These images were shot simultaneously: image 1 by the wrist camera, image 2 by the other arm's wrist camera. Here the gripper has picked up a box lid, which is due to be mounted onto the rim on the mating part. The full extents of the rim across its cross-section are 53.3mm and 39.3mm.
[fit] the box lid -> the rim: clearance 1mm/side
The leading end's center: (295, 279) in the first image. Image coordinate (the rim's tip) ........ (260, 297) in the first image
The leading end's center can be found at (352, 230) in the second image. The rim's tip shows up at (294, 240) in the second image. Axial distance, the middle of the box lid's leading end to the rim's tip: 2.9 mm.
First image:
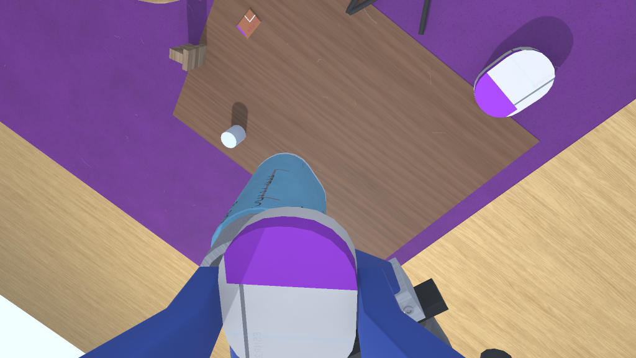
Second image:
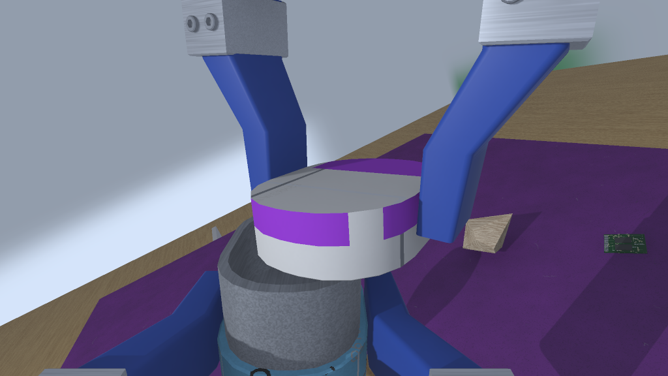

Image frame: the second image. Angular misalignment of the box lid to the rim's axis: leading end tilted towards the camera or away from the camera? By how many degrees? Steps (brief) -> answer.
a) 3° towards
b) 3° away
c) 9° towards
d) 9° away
Leading end at (352, 230)
10 mm back along its center line: (351, 198)
If it were straight, that would be at (353, 198)
The difference has a component of 0.6 px away from the camera
At about 1.19 px/mm, that's 0.6 / 1.19 = 0.5 mm
Its rear end leans asin(0.5 / 10) = 3° that way, so its leading end points towards the camera
=> a
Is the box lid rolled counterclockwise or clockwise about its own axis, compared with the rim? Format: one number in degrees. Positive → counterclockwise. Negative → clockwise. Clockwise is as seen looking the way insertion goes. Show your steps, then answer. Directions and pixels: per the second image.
Across its leading end, its midline runs from (293, 219) to (426, 243)
Matched to the rim, that would run from (277, 234) to (428, 225)
So it's rolled about 32° clockwise
=> -32
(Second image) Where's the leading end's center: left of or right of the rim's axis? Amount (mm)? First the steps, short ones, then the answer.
Leading end at (352, 230), rim at (294, 240)
Gap along the axis ≈ 2.9 mm
Pushed straight on, it lands at (352, 238)
Its miss has a component of 58.1 px right
Scale that way ≈ 3.3 px/mm
Offset = 58.1 / 3.3 = 17.6 mm
=> Right, 17.6 mm
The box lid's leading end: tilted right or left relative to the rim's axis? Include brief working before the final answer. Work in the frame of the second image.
Leading end at (352, 230)
10 mm back along its center line: (351, 198)
If it were straight, that would be at (353, 198)
The difference has a component of 2.0 px left
At about 3.39 px/mm, that's 2.0 / 3.39 = 0.6 mm
Its rear end leans asin(0.6 / 10) = 3° that way, so its leading end points right
=> Right
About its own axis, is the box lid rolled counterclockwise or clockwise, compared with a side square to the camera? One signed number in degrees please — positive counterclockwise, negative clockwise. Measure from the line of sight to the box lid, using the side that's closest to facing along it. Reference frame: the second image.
-30
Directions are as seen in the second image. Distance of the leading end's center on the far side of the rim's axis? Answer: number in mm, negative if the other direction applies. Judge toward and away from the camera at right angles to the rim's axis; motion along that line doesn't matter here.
0.4
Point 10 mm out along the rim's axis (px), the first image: (254, 315)
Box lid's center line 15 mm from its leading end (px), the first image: (287, 306)
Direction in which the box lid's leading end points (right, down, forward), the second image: [0.06, 0.96, 0.27]
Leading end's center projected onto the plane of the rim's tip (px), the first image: (295, 275)
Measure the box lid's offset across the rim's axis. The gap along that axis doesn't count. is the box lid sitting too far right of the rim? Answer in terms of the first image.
yes
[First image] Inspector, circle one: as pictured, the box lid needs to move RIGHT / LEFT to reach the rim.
Left
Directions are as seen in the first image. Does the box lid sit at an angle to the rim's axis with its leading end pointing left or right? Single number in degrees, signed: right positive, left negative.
4
